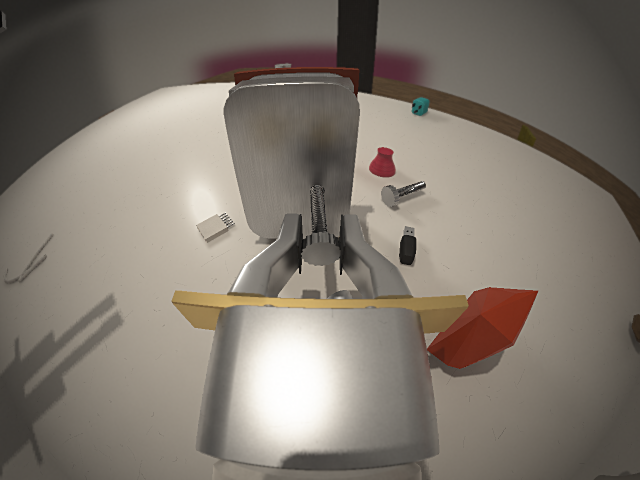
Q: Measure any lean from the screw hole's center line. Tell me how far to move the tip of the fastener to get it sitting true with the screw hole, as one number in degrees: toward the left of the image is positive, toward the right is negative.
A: -4°
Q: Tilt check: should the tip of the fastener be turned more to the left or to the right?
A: right
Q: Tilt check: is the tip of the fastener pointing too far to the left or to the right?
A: left
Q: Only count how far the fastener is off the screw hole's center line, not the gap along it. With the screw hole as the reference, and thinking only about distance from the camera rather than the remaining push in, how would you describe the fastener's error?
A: Closer to the camera than the target
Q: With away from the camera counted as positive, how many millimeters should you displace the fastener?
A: 2.9 mm
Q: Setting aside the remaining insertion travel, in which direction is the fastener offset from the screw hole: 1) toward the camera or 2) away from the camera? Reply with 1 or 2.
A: 1
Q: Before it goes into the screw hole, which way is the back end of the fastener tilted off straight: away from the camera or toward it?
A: The back end is tilted 3° away from the camera.
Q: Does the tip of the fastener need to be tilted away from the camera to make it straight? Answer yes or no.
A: yes
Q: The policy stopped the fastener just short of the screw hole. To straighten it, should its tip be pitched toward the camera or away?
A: Its tip should be pitched away from the camera.
